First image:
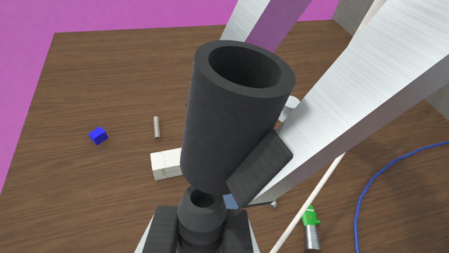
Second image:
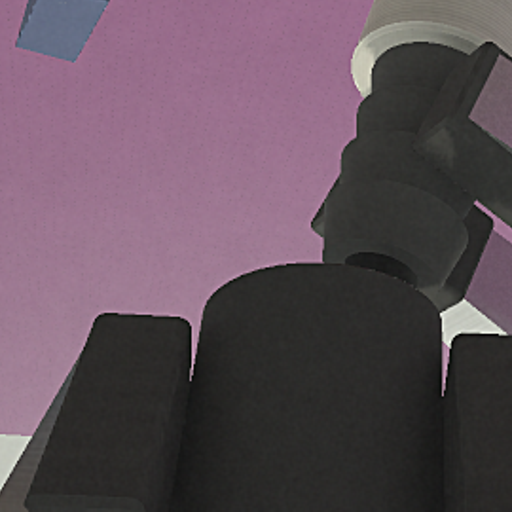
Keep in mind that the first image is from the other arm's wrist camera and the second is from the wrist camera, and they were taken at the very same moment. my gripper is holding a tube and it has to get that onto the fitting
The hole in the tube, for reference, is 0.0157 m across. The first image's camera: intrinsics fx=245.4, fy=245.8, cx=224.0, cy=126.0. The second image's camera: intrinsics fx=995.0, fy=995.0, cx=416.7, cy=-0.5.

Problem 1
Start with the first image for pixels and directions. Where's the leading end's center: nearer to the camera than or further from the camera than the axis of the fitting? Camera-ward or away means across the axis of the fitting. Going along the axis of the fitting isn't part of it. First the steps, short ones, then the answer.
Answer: The first image: leading end at (215, 163), fitting at (203, 197)
The second image: leading end at (323, 322), fitting at (380, 274)
Let g be the gap along the axis, d the offset away from the first image's camera, and s the offset to the right in the first image
s ≈ 2.9 mm
In the first image it looks 9.7 mm out along the axis: 0.66 g + 0.75 d - 0.02 s = 9.7
In the second image it looks 5.4 mm out along the axis: 0.88 g - 0.2 d - 0.43 s = 5.4
Solving: g = 8.8 mm, d = 5.3 mm
Answer: further
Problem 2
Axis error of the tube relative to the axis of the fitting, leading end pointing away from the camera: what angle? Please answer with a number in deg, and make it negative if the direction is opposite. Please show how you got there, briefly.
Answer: If it were straight, the tube would be seen about 49° from end-on
It's seen about 39° from end-on
Its rear end leans 49 - 39 = 10° nearer to the camera, so its leading end points further from the camera
Answer: 10
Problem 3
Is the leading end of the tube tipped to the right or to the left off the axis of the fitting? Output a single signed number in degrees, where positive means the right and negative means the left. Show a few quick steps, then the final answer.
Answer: Leading end at (215, 163)
30 mm back along its center line: (241, 78)
If it were straight, that would be at (225, 64)
The difference has a component of 16.0 px to the right
At about 4.5 px/mm, that's 16.0 / 4.5 = 3.6 mm
Its rear end leans asin(3.6 / 30) = 7° that way, so its leading end points to the left
Answer: -7
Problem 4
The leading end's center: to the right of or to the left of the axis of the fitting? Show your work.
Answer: Leading end at (215, 163), fitting at (203, 197)
Gap along the axis ≈ 8.7 mm
Pushed straight on, it lands at (213, 184)
Its miss has a component of 9.4 px to the right
Scale that way ≈ 3.27 px/mm
Offset = 9.4 / 3.27 = 2.9 mm
Answer: right
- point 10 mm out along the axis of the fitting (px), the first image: (204, 172)
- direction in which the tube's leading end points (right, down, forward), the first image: [-0.21, 0.71, 0.68]
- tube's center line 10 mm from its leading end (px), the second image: (314, 436)
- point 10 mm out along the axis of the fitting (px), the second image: (352, 369)
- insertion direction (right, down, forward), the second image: [0.23, -0.68, 0.69]
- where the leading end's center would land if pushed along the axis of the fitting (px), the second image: (350, 238)
